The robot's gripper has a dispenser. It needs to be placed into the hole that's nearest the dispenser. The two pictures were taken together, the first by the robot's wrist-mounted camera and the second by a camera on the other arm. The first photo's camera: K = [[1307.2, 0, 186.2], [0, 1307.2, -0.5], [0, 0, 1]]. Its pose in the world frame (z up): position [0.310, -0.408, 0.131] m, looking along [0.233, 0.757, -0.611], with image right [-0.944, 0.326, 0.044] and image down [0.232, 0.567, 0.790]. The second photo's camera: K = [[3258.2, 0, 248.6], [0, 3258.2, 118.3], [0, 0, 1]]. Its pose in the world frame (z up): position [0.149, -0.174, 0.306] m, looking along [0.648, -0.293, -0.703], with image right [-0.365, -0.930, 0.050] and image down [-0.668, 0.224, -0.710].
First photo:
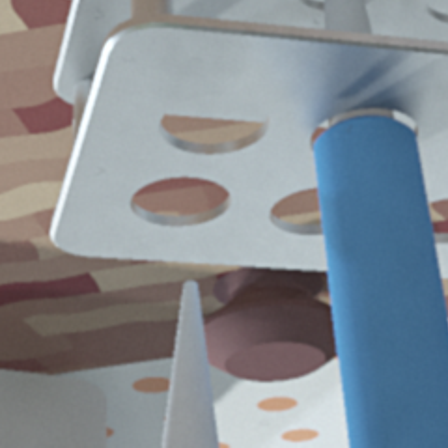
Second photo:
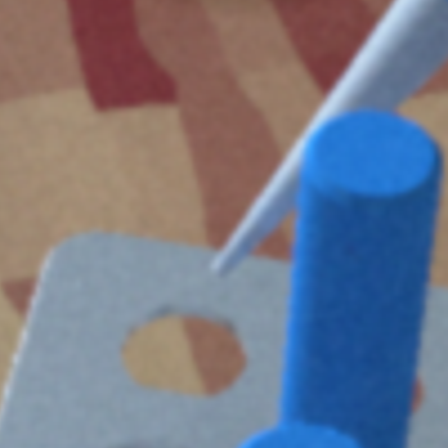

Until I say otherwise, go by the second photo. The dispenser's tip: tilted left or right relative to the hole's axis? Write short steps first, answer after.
Tip at x=219, y=270
30 mm back along its center line: x=380, y=80
If it were straight, that would be at x=233, y=59
The difference has a component of 149.3 px right
At about 10.34 px/mm, that's 149.3 / 10.34 = 14.4 mm
Its rear end leans asin(14.4 / 30) = 29° that way, so its tip points left
=> left
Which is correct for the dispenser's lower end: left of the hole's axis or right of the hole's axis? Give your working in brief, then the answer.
Tip at x=219, y=270, hole at x=184, y=352
Gap along the axis ≈ 13.4 mm
Pushed straight in, it lands at x=214, y=357
Its miss has a component of 30.0 px right
Scale that way ≈ 9.49 px/mm
Offset = 30.0 / 9.49 = 3.2 mm
=> right
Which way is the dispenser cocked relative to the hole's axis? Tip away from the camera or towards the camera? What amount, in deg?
towards, 5°
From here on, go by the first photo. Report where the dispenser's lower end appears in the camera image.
x=190, y=286
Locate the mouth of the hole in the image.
x=180, y=202
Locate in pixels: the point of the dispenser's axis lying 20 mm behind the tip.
x=190, y=395
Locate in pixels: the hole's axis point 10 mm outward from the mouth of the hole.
x=184, y=272
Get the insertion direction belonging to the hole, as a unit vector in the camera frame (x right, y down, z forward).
[-0.04, -0.79, 0.61]
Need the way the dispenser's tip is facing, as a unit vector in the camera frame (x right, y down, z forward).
[0.00, -0.39, 0.92]
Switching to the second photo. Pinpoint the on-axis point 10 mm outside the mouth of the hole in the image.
x=188, y=288
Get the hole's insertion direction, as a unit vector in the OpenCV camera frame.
[-0.05, 0.71, 0.70]
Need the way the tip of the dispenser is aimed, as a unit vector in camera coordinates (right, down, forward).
[-0.53, 0.64, 0.55]
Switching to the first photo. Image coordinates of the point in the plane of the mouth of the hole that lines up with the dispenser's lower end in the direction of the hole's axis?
x=185, y=190
